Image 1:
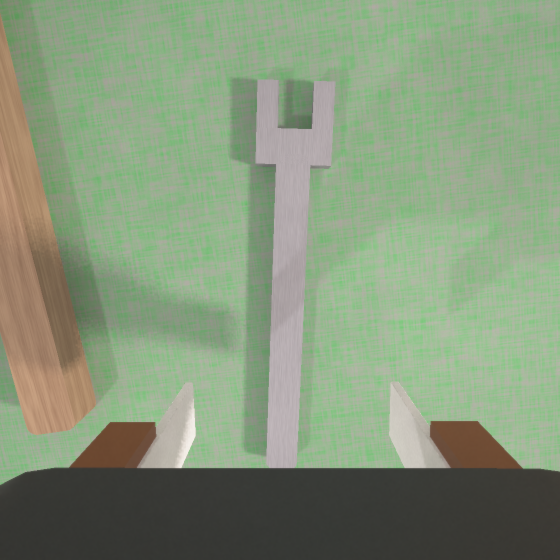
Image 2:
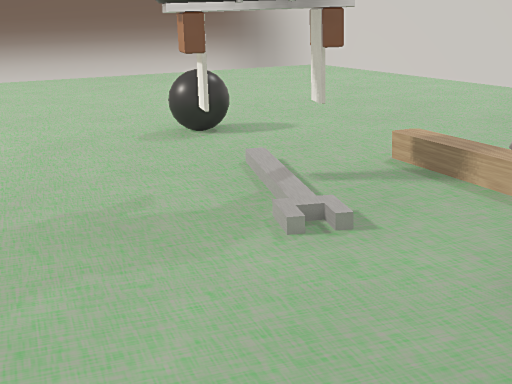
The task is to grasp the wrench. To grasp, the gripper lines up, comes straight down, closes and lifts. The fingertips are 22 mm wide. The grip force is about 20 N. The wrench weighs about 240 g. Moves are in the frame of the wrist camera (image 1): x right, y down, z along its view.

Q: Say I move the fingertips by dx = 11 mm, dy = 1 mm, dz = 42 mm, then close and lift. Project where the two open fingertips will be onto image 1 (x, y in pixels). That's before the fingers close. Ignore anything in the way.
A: (235, 382) and (387, 381)

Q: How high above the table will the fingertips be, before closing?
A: 6 mm

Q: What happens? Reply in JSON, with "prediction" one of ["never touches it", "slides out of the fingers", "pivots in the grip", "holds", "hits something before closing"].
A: {"prediction": "holds"}

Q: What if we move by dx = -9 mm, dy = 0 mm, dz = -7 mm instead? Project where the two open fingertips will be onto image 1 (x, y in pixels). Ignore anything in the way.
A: (166, 415) and (370, 415)

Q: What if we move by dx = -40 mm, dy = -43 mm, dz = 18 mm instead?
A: (114, 296) and (286, 294)
